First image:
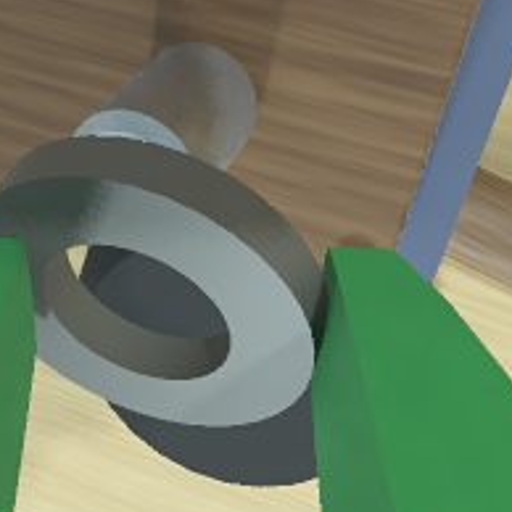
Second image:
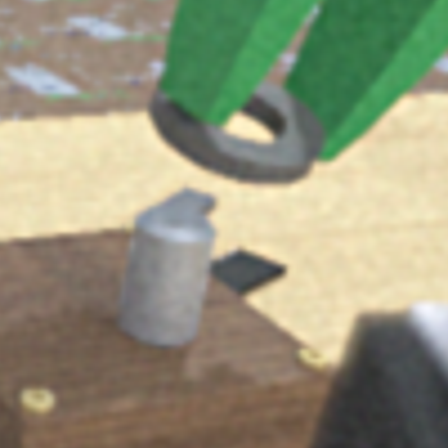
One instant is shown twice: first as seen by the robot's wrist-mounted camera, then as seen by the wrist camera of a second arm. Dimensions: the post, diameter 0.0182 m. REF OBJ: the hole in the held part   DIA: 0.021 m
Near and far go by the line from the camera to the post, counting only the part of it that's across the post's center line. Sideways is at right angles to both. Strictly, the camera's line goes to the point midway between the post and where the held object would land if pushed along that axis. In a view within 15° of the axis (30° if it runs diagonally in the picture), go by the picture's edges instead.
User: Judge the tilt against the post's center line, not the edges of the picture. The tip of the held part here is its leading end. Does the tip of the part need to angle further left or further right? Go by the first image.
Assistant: Further right
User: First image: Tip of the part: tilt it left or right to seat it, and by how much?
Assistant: Right by 9°
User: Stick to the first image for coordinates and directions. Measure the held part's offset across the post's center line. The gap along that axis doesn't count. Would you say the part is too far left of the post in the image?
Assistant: No
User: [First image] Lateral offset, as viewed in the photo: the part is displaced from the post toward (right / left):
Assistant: Right
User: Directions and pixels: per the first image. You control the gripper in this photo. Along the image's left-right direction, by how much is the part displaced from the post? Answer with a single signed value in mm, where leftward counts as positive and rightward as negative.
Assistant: -9.4 mm
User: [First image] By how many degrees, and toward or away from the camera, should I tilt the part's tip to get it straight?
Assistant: 14 degrees, away from the camera.
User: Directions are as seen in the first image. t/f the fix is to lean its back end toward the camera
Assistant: true
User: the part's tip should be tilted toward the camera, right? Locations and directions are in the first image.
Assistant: no
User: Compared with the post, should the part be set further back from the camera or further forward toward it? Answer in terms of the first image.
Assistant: Further back
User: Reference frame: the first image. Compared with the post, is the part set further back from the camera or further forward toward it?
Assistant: Further forward
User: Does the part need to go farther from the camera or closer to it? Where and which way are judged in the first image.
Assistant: Farther from the camera, by 6.5 mm.
